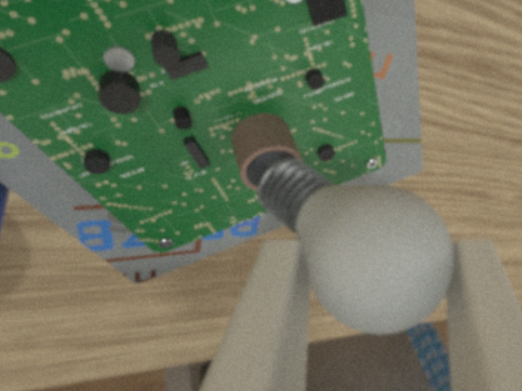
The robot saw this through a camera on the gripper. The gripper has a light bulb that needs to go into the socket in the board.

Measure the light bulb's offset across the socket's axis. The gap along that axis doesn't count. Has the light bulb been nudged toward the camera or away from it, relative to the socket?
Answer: Toward it
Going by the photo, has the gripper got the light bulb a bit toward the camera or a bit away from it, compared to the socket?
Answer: A bit toward the camera, 16.1 mm.
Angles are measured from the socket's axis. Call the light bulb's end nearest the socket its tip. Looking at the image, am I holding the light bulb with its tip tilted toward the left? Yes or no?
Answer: Yes
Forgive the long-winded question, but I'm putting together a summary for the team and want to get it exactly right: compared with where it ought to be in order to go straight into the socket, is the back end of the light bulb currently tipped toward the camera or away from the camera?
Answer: Toward
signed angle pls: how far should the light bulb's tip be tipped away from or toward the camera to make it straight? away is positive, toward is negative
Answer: -3°
